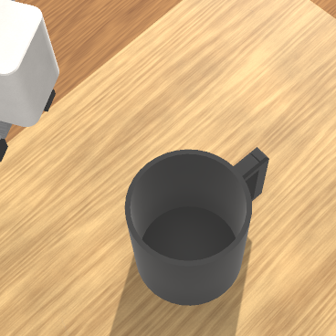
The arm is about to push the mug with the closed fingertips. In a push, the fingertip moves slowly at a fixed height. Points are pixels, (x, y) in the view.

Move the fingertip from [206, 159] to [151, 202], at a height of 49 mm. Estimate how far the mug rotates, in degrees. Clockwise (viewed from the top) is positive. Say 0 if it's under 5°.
-34
